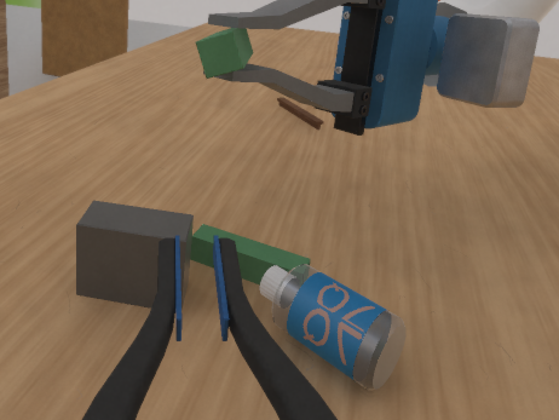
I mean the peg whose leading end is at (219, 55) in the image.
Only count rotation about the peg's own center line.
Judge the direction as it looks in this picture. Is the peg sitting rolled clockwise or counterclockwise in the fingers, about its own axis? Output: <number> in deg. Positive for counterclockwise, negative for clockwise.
22
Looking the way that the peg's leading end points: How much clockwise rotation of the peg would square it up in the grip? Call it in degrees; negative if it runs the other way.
-22
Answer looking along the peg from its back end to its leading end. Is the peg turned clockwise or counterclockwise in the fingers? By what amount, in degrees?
Clockwise, 22°
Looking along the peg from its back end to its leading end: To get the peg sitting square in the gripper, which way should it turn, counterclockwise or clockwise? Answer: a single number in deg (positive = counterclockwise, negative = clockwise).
22
